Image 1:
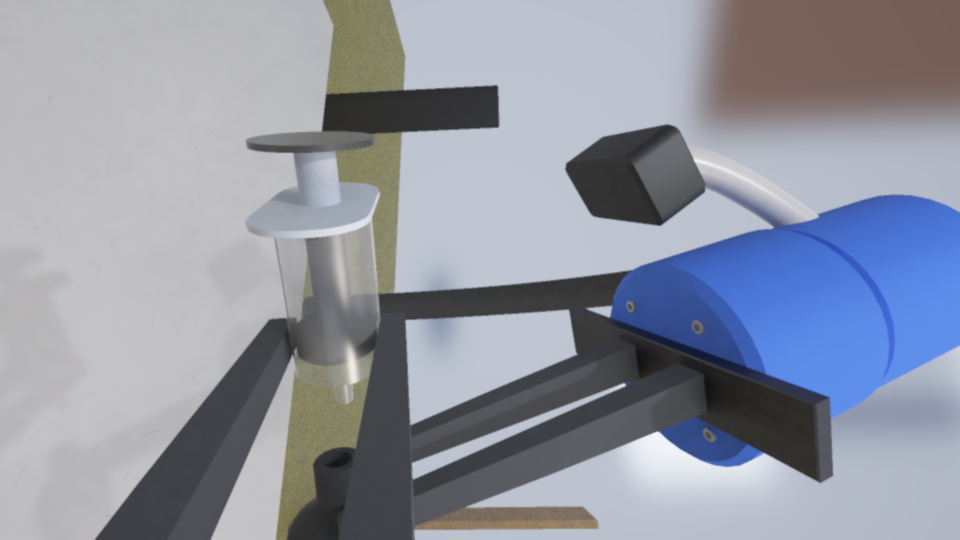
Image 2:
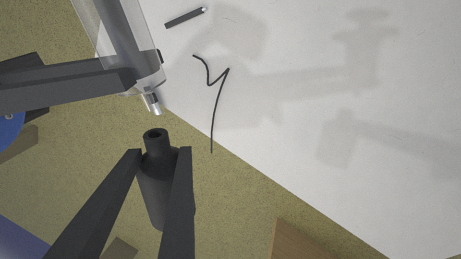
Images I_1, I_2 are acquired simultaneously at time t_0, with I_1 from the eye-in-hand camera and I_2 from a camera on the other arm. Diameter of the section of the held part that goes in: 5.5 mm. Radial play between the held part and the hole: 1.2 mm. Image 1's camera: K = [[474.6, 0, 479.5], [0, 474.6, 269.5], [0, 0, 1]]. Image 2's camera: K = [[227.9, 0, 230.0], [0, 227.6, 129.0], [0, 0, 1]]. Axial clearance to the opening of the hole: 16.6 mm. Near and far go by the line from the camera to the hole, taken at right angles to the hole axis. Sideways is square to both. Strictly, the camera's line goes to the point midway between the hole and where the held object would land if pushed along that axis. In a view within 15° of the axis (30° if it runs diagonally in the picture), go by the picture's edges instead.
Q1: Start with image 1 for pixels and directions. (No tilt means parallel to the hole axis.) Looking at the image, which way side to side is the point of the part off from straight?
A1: Right
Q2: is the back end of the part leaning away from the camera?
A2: no
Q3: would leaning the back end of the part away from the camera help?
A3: yes
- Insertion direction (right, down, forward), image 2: [0.01, 0.84, 0.54]
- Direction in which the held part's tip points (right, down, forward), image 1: [0.00, 0.93, 0.37]
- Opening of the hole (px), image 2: [155, 133]
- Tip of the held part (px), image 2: [152, 109]
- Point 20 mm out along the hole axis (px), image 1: [331, 393]
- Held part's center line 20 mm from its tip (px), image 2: [135, 70]
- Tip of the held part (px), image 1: [345, 399]
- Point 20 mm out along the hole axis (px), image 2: [147, 100]
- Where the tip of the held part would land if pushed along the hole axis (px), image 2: [158, 137]
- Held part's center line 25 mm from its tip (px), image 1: [335, 321]
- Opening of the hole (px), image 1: [337, 459]
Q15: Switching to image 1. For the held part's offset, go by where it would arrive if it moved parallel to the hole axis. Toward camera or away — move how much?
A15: 2.4 mm toward the camera.
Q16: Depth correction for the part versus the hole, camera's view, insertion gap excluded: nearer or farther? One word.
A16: nearer
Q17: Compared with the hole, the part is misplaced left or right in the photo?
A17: Right
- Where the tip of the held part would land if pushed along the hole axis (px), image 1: [349, 452]
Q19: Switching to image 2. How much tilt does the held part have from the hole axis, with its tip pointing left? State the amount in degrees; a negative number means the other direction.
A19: -9
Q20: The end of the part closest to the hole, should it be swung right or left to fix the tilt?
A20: It should be swung left.
